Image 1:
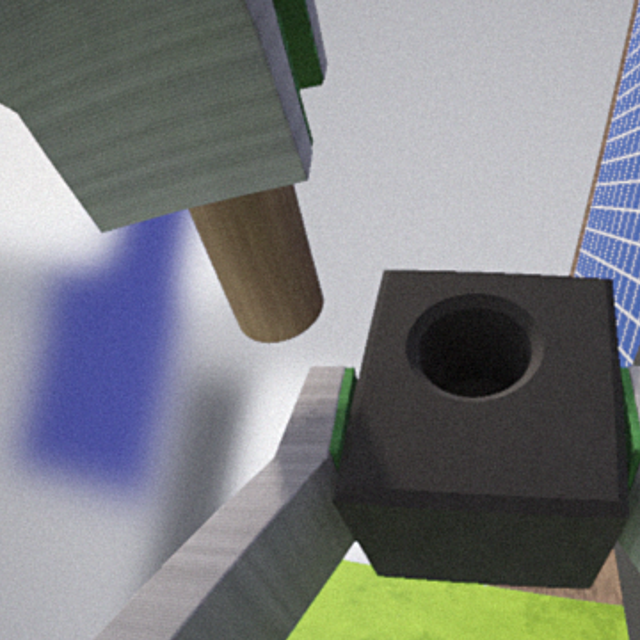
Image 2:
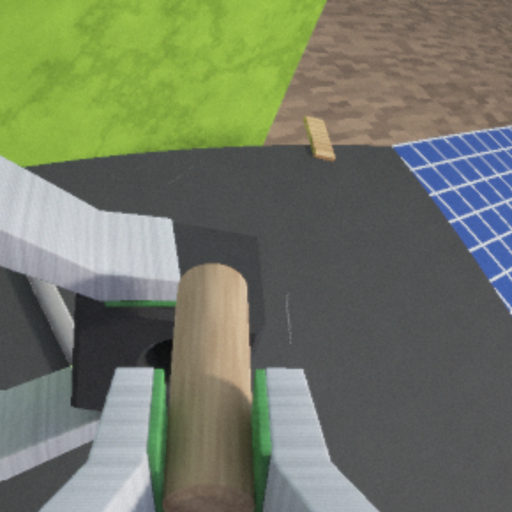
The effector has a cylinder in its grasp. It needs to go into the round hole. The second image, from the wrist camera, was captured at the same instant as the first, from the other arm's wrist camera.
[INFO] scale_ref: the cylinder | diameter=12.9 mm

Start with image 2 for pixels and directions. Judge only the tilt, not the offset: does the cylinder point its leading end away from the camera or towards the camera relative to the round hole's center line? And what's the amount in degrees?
towards, 2°
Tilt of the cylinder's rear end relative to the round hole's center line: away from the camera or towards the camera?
away
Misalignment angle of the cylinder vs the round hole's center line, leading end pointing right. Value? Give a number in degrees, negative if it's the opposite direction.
1
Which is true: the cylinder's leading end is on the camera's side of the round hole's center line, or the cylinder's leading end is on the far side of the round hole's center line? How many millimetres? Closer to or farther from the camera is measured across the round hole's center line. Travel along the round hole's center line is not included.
camera's side, 27 mm
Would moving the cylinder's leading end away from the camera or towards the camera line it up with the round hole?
away
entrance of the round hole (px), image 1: (474, 343)
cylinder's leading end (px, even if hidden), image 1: (282, 312)
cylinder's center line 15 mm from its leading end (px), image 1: (254, 235)
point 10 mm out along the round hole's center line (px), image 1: (472, 293)
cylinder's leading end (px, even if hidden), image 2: (212, 286)
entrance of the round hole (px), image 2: (178, 369)
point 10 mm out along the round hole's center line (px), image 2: (177, 403)
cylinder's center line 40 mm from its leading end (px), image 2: (209, 472)
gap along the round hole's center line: 3 mm
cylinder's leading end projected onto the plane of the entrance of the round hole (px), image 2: (212, 274)
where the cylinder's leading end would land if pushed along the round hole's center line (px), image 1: (288, 328)
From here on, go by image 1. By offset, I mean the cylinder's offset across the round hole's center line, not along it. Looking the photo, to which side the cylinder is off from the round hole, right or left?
Left
